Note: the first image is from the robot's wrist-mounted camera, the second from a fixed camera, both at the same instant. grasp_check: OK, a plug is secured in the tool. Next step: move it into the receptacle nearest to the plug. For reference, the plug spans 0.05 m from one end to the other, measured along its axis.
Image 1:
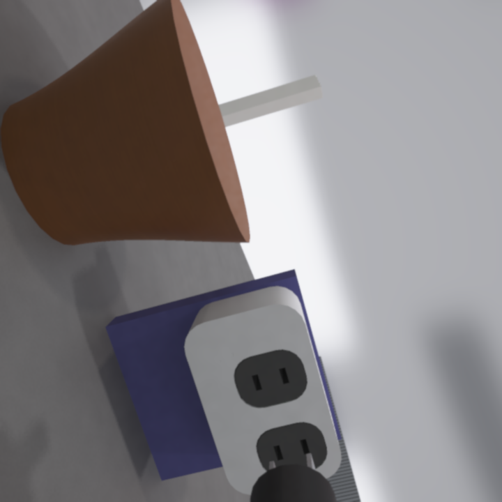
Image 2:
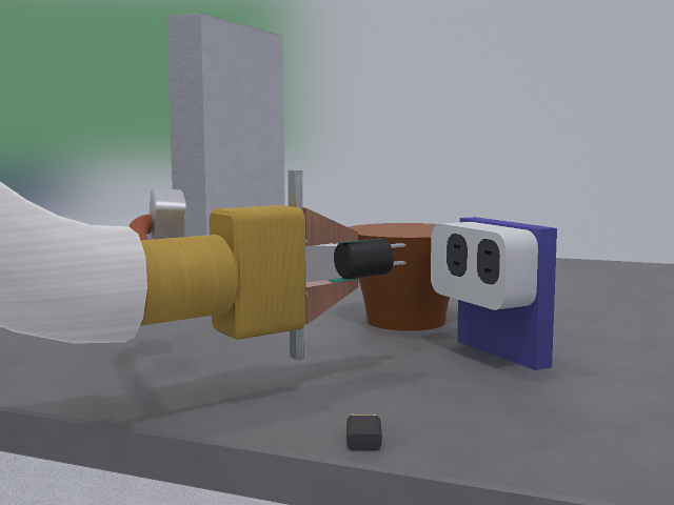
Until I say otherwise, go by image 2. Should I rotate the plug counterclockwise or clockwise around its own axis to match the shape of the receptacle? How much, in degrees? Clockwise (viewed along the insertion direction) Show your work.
Across its tip, its midline runs from (403, 243) to (403, 263)
Matched to the receptacle, that would run from (403, 243) to (403, 263)
So it's rolled about 0°
Answer: 0°
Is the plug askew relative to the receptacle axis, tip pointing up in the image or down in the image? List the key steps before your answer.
Tip at (403, 253)
50 mm back along its center line: (342, 260)
If it were straight, that would be at (342, 258)
The difference has a component of 2.2 px down in the image
At about 1.46 px/mm, that's 2.2 / 1.46 = 1.5 mm
Its back end leans asin(1.5 / 50) = 2° that way, so its tip points up in the image
Answer: up
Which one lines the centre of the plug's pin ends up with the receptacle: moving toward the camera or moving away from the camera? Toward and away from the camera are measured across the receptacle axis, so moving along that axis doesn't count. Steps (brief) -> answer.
Image 2: tip at (403, 253), receptacle at (456, 255)
Image 1: tip at (292, 464), receptacle at (270, 379)
Let g be the gap along the axis, d the offset away from image 2's camera, and s the offset downward in image 2
s ≈ -4.4 mm
In image 2 it looks 37.1 mm out along the axis: 0.81 g + 0.59 d = 37.1
In image 1 it looks 27.5 mm out along the axis: 0.46 g - 0.8 d + 0.37 s = 27.5
Solving: g = 51.0 mm, d = -7.1 mm
Answer: away
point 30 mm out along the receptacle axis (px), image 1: (271, 417)
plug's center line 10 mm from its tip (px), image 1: (293, 486)
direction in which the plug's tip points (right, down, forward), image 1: [0.07, -0.20, 0.98]
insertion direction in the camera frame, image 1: [0.04, -0.19, 0.98]
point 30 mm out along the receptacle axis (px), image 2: (423, 257)
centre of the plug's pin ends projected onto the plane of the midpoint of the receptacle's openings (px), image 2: (461, 248)
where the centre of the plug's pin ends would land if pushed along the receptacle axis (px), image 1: (285, 388)
